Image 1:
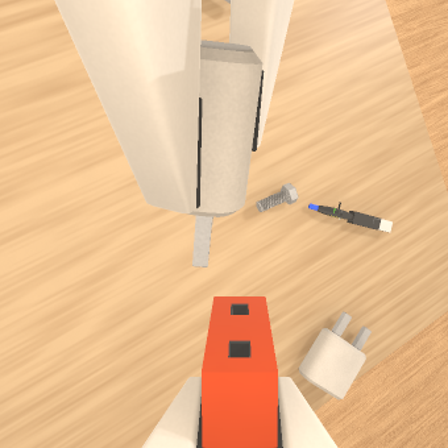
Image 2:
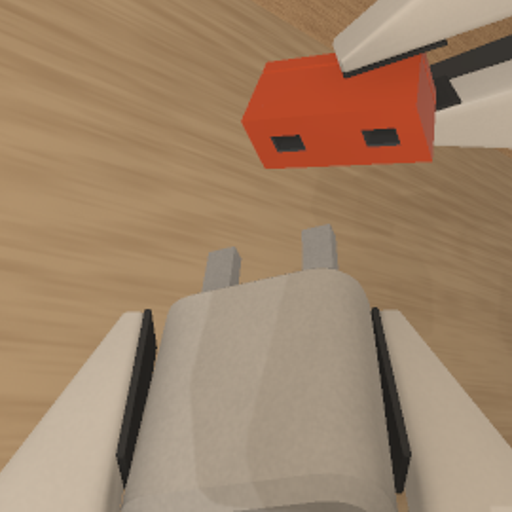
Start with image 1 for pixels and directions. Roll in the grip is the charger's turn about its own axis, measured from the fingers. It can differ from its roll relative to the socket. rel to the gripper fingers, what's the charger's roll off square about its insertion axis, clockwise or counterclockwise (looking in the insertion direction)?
counterclockwise
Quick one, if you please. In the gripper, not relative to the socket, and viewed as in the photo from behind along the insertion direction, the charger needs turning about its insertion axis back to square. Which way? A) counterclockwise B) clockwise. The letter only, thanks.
B
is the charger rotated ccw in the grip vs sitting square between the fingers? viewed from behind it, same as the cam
yes
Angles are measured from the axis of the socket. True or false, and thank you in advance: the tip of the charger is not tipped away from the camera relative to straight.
False
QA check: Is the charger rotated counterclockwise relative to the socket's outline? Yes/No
Yes
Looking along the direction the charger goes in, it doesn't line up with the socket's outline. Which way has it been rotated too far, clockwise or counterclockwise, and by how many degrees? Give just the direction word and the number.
counterclockwise 1.6
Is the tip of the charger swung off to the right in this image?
No.
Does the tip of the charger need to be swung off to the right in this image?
Yes.
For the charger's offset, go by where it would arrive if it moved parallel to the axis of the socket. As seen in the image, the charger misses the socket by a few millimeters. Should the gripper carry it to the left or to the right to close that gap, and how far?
To the right, 9.8 mm
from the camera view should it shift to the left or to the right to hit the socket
to the right
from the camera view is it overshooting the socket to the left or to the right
to the left
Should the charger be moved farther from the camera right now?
No
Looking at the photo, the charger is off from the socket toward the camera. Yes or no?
No
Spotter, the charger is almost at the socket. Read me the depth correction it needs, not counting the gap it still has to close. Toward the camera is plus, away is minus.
+14.3 mm
